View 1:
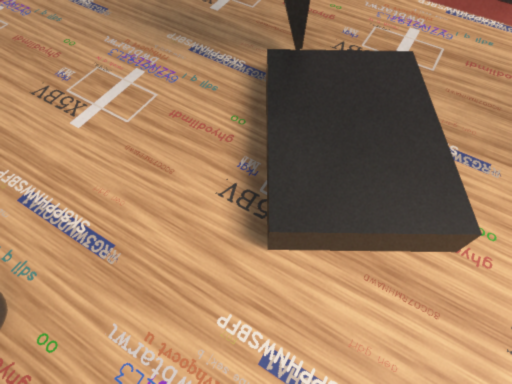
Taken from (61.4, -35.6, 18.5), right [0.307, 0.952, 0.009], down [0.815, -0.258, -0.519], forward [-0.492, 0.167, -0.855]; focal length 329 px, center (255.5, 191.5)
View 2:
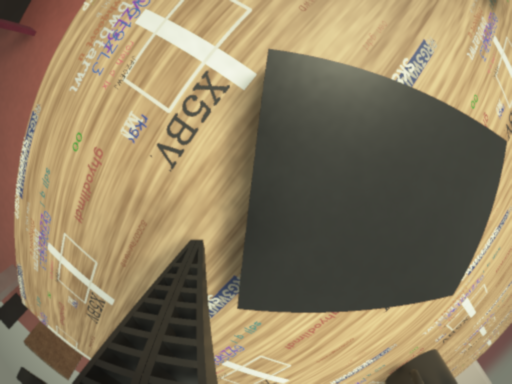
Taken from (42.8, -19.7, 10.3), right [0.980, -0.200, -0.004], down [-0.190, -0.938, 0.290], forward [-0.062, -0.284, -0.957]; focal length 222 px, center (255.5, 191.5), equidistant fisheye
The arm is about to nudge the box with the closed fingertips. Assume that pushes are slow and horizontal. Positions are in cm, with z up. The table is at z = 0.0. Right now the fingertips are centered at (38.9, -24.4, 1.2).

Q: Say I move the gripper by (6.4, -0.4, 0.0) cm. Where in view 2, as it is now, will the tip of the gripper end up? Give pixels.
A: (330, 226)

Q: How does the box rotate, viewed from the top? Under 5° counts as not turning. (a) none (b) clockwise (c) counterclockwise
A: a

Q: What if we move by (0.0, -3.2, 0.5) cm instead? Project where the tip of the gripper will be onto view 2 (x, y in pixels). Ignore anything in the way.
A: (215, 298)
